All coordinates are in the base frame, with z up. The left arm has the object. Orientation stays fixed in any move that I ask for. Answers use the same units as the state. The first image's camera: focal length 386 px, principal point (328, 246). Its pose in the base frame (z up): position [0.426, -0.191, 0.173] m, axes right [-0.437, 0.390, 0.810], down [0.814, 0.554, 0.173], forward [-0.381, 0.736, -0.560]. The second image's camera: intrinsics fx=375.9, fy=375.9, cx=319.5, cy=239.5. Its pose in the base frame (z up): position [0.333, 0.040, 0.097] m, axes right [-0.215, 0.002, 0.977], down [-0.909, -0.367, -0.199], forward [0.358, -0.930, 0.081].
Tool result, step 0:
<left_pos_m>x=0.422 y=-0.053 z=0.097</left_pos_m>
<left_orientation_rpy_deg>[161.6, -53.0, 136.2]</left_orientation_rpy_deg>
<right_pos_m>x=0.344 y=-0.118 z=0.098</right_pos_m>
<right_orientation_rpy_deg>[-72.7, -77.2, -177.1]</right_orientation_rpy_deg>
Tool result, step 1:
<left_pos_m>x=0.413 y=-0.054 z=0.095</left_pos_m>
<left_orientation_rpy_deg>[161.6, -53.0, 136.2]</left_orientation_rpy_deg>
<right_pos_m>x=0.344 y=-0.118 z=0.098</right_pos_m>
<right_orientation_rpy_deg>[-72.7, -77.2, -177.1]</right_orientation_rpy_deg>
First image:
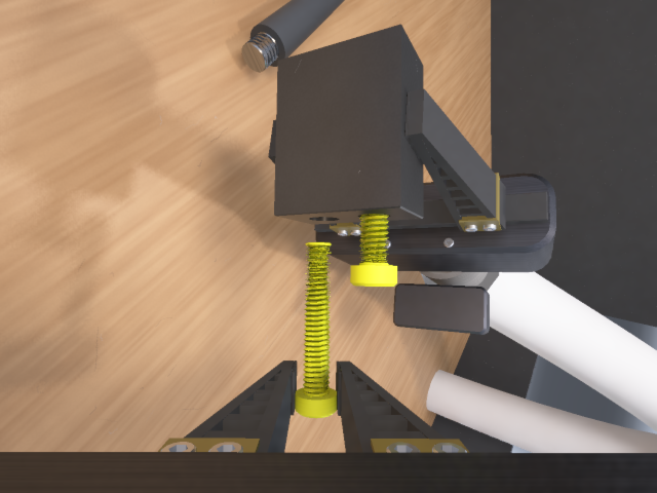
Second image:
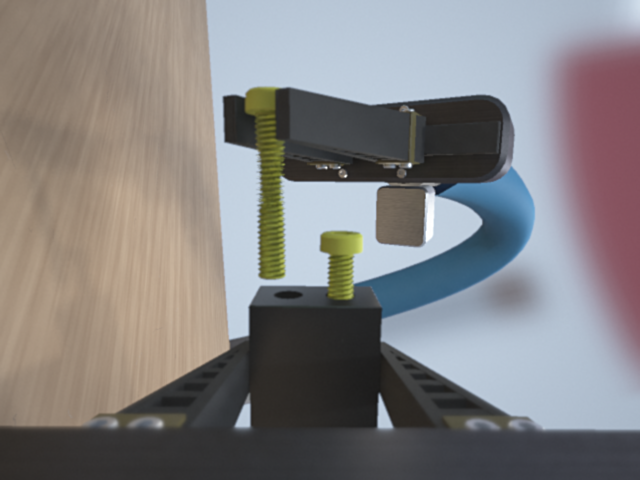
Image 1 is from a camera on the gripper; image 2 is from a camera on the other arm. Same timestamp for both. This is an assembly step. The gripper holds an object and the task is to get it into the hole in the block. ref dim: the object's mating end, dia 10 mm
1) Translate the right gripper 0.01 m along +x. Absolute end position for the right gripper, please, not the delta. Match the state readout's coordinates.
x=0.354 y=-0.118 z=0.098
